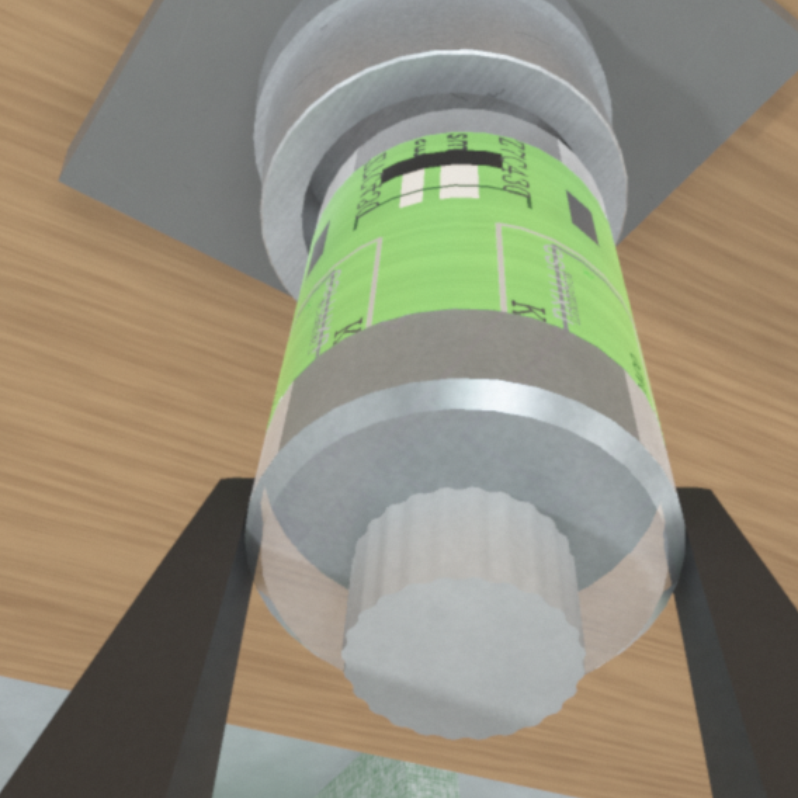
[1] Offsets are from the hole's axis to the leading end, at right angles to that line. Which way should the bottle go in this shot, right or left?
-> It should go left.
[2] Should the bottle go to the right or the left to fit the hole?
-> It should go to the left.
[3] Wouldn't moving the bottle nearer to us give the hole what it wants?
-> No
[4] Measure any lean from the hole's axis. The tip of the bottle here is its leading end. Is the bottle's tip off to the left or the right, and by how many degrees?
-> The right, 4°
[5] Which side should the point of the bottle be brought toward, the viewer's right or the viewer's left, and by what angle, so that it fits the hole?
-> The viewer's left, 4°
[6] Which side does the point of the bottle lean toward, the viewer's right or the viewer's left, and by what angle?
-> The viewer's right, 4°
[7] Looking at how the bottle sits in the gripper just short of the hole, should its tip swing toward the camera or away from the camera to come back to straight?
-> Its tip should swing 10° toward the camera.
